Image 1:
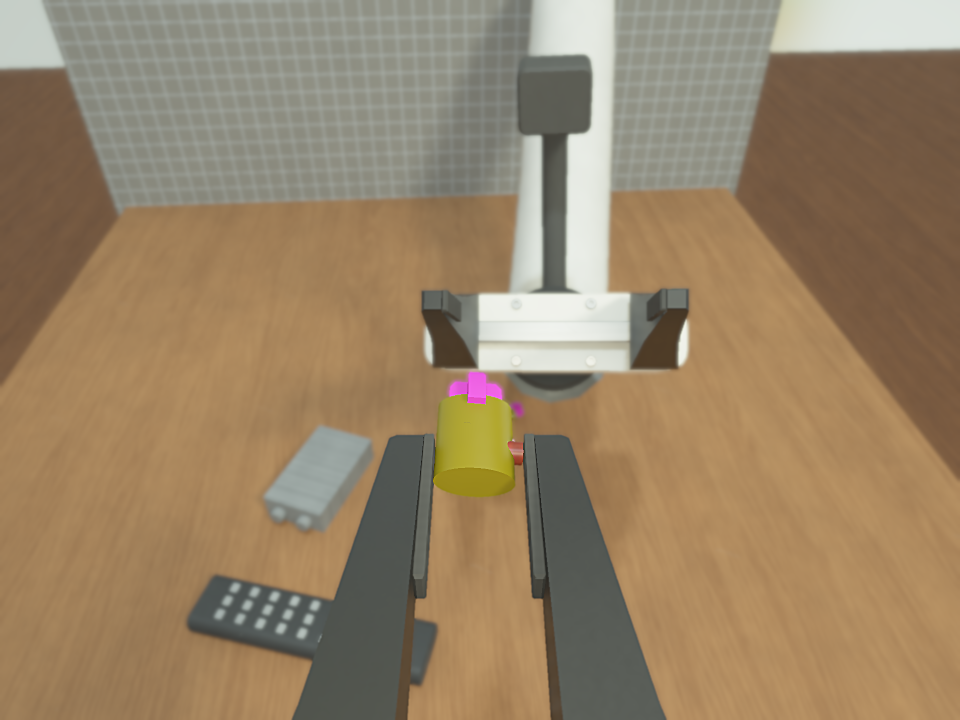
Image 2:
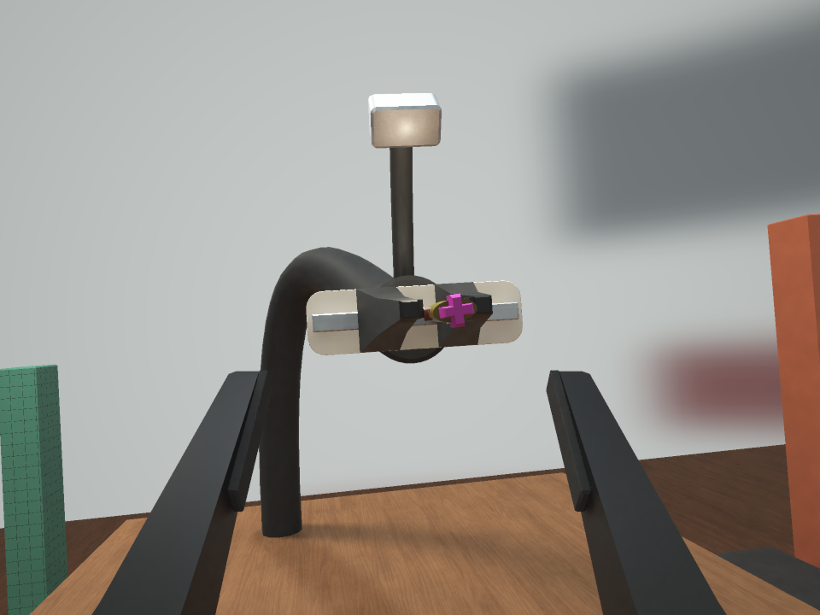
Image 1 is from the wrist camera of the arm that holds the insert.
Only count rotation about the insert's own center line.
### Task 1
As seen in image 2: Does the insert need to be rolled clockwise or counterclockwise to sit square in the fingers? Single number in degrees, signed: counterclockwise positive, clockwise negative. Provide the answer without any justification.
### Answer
-5
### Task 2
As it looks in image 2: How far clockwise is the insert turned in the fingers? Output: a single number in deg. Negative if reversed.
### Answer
-5
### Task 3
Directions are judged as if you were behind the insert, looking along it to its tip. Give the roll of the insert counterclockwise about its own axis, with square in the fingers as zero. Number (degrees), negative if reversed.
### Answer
-5
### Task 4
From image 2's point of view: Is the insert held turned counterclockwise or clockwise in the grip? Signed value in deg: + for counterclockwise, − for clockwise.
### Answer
5
